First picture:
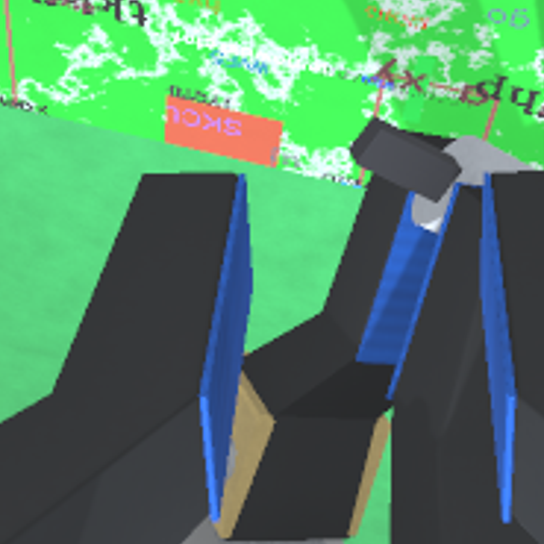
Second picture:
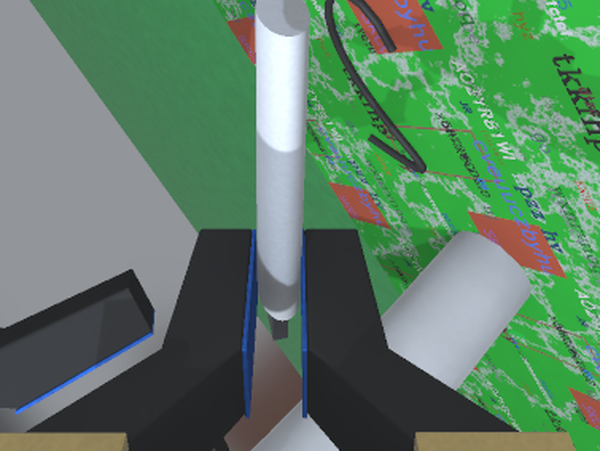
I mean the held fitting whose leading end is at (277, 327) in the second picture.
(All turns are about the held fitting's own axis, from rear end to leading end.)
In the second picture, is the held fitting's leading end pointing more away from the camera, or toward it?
Away

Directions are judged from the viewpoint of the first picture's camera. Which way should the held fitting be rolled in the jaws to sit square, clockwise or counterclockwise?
Counterclockwise
